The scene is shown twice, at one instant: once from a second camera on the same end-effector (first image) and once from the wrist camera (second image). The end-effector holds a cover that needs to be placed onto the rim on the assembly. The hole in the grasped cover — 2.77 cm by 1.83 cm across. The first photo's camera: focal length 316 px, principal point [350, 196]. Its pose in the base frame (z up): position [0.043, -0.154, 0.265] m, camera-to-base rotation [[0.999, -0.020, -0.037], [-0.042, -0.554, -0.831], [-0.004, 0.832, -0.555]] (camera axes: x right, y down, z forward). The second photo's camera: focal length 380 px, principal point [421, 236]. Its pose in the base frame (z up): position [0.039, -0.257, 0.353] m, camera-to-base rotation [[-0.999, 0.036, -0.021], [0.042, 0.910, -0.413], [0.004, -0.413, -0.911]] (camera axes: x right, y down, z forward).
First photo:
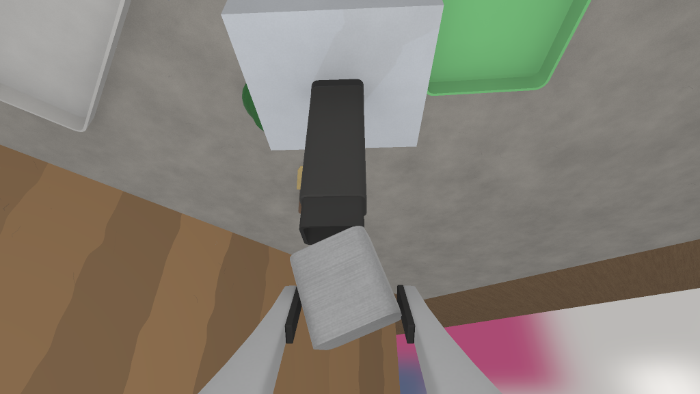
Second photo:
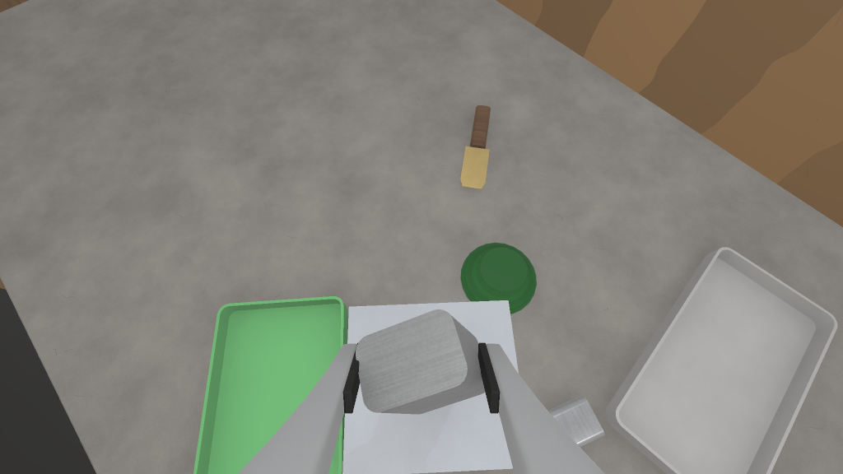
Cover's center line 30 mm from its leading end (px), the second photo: [411, 360]
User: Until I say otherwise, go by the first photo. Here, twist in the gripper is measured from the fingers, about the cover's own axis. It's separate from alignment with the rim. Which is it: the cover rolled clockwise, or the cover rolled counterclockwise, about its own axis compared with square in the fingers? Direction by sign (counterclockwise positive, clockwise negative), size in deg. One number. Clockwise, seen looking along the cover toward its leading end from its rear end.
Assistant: 15.4
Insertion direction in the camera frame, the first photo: [0.00, -0.83, 0.55]
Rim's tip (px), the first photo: [332, 235]
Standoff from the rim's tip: 7.2 mm
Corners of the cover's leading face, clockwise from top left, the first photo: [285, 256], [360, 222], [372, 241], [306, 270]
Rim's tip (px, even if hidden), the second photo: [440, 363]
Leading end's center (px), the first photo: [331, 248]
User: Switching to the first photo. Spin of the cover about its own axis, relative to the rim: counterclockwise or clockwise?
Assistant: Counterclockwise
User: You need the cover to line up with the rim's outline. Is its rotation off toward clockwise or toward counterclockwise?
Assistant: It's off toward counterclockwise.
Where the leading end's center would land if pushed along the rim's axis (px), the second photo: [441, 374]
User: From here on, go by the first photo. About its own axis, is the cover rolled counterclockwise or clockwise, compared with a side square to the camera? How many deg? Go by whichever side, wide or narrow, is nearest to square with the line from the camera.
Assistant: Counterclockwise, 10.6 deg
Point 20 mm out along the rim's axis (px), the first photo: [331, 283]
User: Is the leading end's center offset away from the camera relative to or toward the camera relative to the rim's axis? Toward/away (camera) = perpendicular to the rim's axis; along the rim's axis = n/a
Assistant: Toward
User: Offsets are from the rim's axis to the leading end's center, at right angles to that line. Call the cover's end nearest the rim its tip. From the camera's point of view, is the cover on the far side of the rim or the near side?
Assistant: The near side
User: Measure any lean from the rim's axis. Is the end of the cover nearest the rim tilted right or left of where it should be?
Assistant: left
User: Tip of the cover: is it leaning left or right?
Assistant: Left.
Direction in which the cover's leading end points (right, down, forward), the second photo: [0.33, 0.41, 0.85]
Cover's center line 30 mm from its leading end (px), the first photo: [357, 324]
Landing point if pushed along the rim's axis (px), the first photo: [332, 231]
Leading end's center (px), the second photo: [442, 372]
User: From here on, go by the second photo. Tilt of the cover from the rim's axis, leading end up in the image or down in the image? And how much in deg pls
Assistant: Down, 1.3 deg
